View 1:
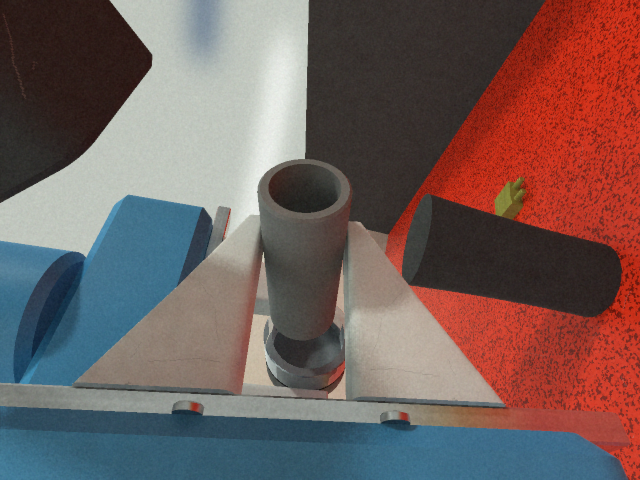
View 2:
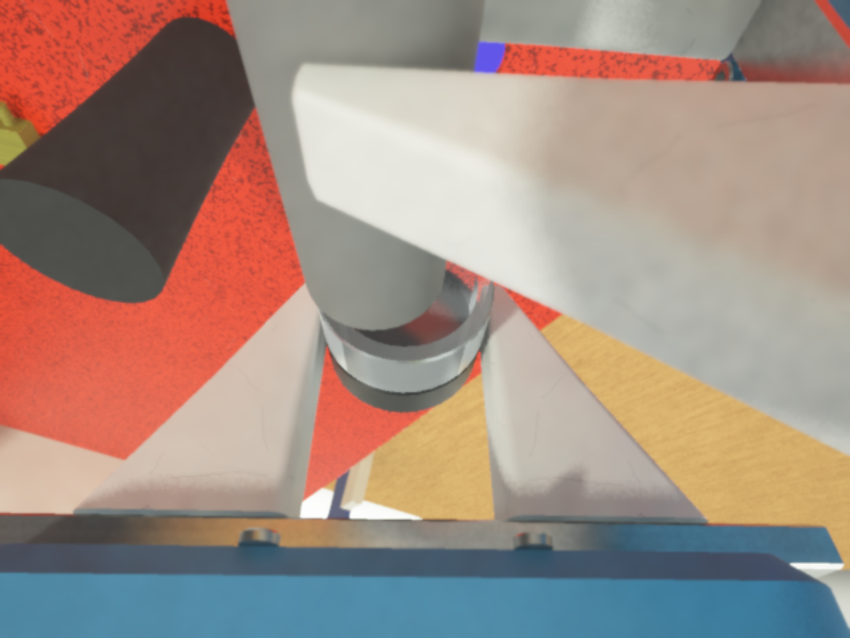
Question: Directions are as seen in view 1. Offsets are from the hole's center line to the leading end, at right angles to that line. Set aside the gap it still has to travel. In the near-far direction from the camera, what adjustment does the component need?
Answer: Move it nearer the camera.

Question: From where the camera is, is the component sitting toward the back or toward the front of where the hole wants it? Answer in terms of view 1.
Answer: back

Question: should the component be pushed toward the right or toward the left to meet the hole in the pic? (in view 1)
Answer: toward the right

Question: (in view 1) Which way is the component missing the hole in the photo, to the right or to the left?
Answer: It's missing it to the left.
